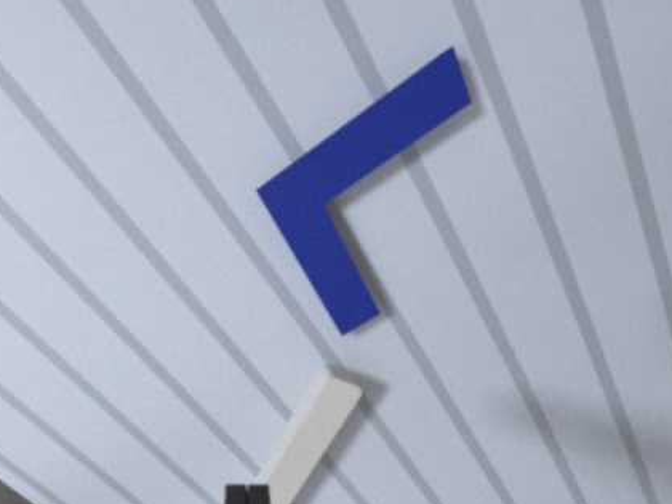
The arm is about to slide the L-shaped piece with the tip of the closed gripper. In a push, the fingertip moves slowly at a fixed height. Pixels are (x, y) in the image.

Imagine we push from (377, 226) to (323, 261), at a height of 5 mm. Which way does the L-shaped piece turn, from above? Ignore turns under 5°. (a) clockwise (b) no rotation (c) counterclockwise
a
